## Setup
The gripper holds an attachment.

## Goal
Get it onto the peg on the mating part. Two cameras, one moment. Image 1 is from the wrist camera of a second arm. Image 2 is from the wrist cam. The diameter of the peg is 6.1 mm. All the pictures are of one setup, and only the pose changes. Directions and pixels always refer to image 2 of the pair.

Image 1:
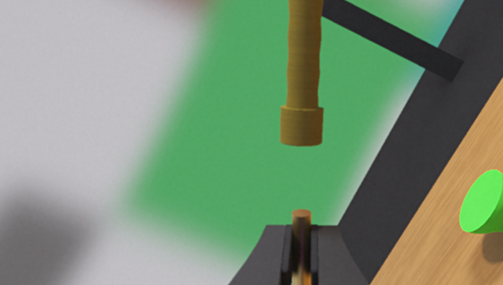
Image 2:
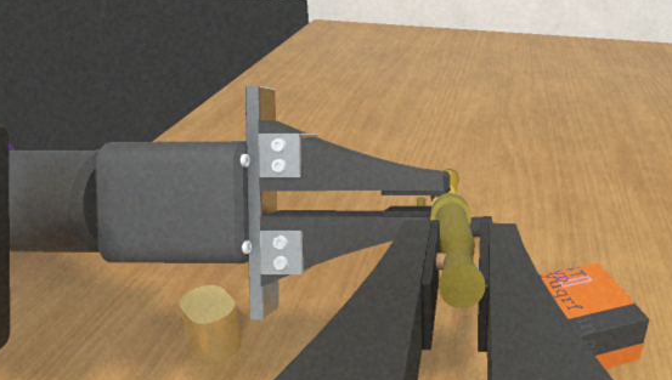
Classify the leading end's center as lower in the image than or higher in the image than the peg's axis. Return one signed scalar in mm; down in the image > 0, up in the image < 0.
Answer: -0.3
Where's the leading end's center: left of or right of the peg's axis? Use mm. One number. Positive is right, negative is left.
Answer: 4.4
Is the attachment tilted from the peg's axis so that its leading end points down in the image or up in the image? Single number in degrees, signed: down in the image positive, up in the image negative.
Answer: -2

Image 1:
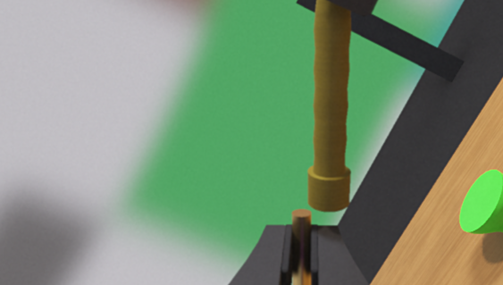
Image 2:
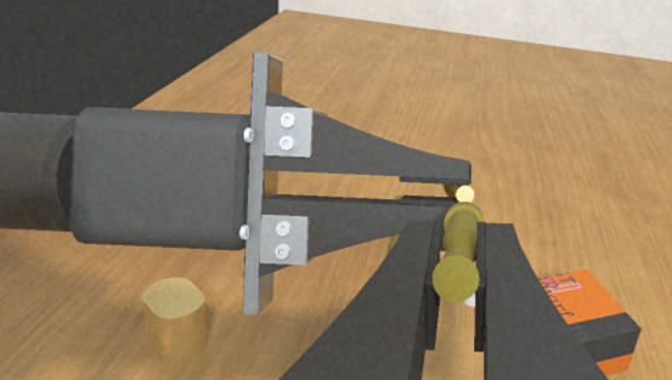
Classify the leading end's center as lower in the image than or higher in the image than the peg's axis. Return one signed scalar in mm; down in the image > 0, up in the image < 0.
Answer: 8.3
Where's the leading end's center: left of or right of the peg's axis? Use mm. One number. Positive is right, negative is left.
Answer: -0.5
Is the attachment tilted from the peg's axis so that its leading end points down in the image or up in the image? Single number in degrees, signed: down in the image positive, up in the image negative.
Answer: 0

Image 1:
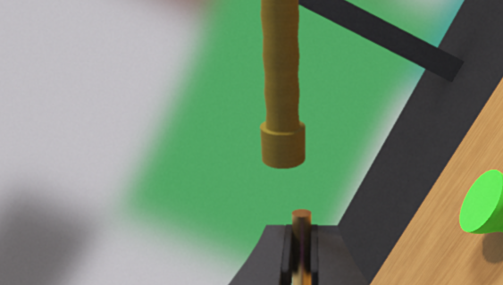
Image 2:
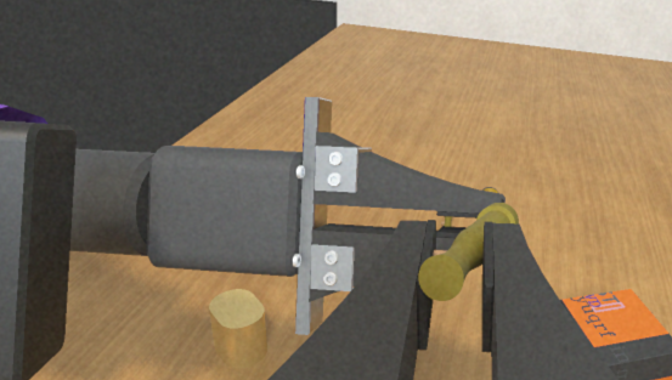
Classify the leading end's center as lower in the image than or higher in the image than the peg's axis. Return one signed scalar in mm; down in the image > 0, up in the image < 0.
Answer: -5.3
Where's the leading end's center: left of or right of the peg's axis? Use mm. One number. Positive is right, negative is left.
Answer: 0.2
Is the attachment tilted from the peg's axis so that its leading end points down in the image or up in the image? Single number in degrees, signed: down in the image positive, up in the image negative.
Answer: 0

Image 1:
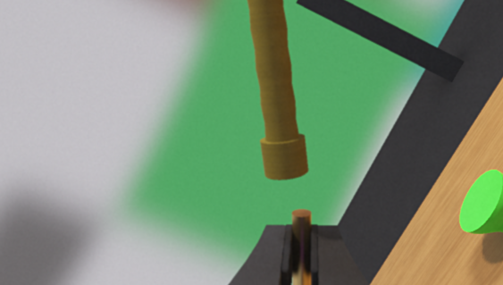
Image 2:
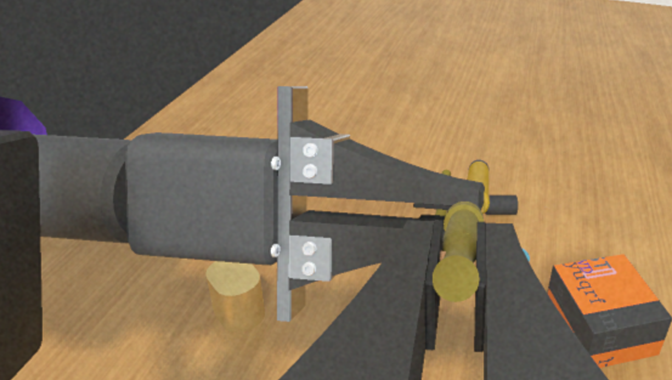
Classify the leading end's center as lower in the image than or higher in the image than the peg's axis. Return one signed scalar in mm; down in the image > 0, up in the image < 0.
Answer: -4.3
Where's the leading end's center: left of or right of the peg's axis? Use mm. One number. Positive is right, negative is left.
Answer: -2.9
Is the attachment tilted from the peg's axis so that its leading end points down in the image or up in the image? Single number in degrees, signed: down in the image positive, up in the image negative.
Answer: 6

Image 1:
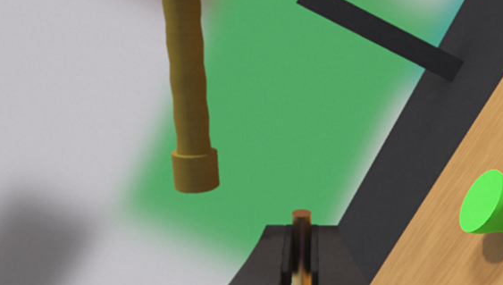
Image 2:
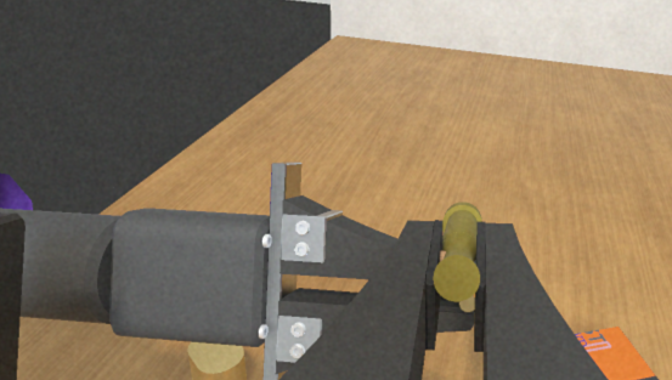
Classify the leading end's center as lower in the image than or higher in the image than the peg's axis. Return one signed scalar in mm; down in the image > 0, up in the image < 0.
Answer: -30.8
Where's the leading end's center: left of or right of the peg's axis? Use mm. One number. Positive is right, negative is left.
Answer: -1.7
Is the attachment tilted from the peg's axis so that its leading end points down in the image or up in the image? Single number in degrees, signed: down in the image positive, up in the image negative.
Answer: 0

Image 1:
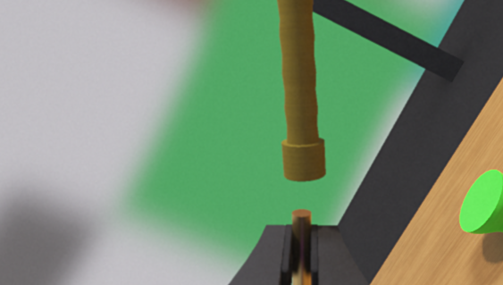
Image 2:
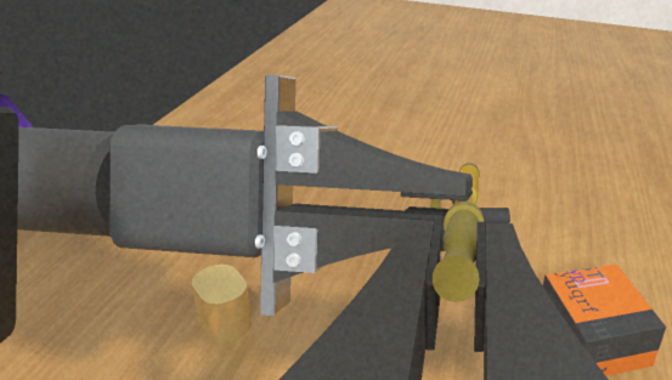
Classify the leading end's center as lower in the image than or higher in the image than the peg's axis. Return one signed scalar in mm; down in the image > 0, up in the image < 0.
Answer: 1.1
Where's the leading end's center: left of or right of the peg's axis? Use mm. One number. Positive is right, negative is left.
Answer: 1.5
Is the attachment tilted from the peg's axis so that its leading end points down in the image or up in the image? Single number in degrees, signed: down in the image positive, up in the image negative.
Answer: 3
